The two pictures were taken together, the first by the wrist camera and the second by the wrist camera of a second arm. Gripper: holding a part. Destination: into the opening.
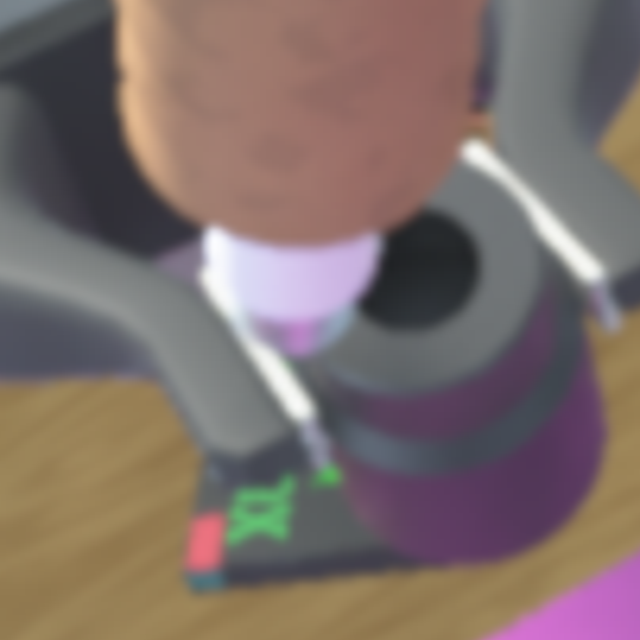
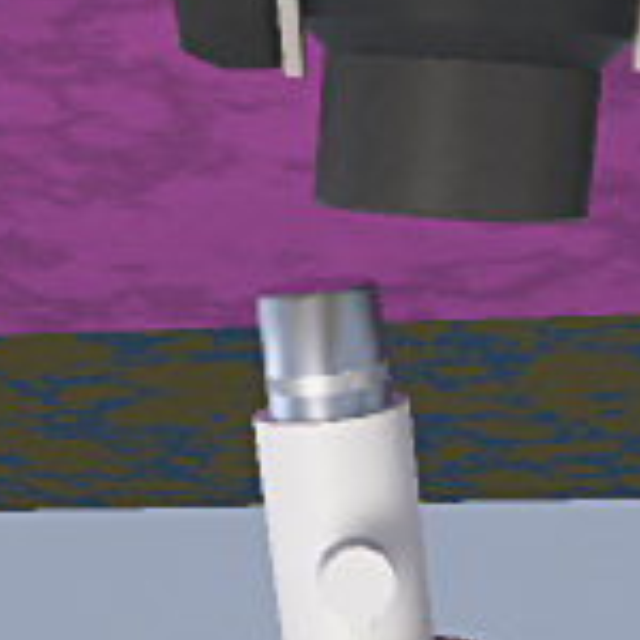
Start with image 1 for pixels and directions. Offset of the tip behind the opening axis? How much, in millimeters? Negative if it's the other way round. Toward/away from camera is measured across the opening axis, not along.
-1.2

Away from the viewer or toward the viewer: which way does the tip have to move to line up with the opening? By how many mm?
away, 1.2 mm
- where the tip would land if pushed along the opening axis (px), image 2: [321, 203]
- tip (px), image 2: [316, 285]
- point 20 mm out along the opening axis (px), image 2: [422, 553]

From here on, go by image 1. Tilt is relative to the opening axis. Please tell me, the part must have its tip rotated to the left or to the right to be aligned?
To the right.

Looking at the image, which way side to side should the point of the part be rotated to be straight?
Right
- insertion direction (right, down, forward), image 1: [0.20, 0.31, 0.93]
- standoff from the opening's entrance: 4.6 mm
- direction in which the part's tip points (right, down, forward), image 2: [-0.12, -0.94, -0.31]
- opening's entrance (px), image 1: [412, 269]
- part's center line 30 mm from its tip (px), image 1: [298, 36]
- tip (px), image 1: [291, 301]
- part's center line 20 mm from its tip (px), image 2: [355, 612]
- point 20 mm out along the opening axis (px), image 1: [361, 118]

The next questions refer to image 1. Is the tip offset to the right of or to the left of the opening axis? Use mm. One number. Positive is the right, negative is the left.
-7.3

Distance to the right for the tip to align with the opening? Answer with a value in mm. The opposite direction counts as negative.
7.3
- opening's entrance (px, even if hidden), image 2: [450, 213]
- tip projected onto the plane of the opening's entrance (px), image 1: [304, 331]
